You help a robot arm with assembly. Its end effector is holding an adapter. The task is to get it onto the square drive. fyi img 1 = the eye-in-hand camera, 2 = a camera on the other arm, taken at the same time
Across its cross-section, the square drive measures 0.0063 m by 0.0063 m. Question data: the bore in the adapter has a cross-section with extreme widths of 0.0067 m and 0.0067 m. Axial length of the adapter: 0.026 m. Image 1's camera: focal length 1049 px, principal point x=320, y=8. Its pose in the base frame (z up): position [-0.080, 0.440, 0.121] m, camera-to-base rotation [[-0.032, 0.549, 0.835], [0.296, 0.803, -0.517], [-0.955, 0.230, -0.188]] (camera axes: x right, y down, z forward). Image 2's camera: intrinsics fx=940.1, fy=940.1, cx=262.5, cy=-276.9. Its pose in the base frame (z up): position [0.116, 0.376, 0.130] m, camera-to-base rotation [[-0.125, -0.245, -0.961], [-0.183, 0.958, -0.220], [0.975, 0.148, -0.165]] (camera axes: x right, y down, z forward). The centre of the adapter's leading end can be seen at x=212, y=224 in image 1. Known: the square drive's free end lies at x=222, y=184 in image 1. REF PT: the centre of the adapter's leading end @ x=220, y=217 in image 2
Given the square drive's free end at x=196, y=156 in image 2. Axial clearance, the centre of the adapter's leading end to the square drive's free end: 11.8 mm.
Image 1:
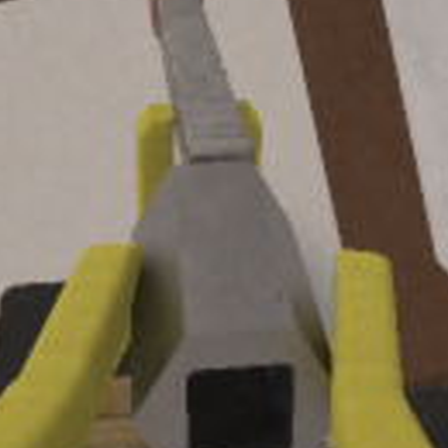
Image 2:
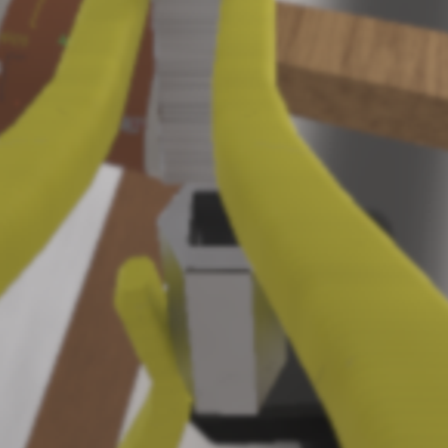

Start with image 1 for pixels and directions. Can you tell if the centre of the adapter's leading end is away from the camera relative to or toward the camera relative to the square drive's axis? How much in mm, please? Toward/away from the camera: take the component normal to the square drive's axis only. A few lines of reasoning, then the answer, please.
Leading end at x=212, y=224, square drive at x=222, y=184
Gap along the axis ≈ 11.8 mm
Pushed straight on, it lands at x=199, y=169
Its miss has a component of 20.3 px toward the camera
Scale that way ≈ 9.39 px/mm
Offset = 20.3 / 9.39 = 2.2 mm
So: toward, 2.2 mm
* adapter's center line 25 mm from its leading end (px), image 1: x=239, y=406
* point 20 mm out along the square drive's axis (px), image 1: x=250, y=290
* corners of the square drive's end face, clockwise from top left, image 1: x=189, y=155, x=255, y=152, x=254, y=211, x=190, y=215
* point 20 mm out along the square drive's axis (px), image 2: x=200, y=281
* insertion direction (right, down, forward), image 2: [0.01, -0.89, -0.45]
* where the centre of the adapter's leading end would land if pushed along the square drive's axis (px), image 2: x=219, y=142

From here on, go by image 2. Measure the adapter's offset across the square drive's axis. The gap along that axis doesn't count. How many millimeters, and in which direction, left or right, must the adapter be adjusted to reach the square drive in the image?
2.4 mm, left

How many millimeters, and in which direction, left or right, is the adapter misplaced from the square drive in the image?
2.4 mm, right
